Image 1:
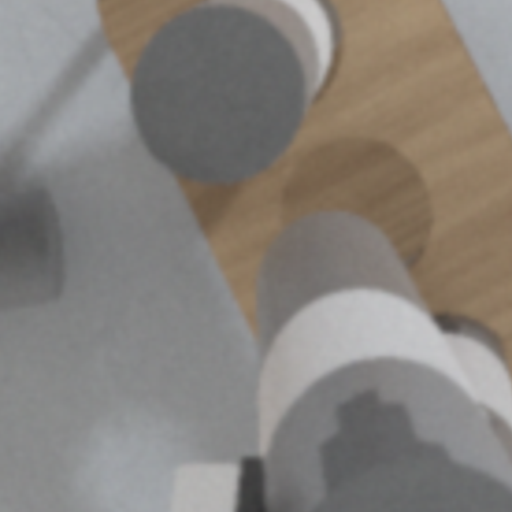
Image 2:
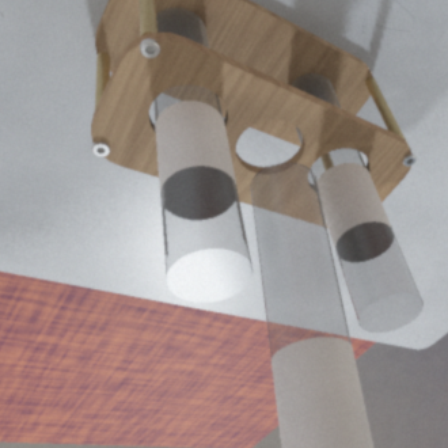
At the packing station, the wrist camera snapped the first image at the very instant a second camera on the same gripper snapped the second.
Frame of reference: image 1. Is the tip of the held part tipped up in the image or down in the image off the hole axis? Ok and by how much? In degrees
3° down
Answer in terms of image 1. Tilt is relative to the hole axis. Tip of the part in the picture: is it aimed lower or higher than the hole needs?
lower
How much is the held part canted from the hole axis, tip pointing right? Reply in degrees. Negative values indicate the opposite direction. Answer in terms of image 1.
-6
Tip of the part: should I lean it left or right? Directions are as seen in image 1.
Right.
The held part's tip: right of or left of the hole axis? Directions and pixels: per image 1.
left
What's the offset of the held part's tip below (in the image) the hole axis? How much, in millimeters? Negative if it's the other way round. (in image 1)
5
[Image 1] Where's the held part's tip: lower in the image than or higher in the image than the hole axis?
lower
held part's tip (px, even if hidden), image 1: (329, 286)
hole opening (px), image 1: (355, 215)
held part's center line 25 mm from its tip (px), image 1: (339, 322)
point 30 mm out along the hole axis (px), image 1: (348, 257)
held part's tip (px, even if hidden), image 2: (283, 183)
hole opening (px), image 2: (271, 148)
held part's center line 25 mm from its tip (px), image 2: (293, 245)
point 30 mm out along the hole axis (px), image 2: (286, 206)
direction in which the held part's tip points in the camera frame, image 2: [-0.18, -0.81, 0.56]
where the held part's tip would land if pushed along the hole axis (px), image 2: (270, 135)
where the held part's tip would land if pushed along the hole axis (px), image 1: (337, 247)
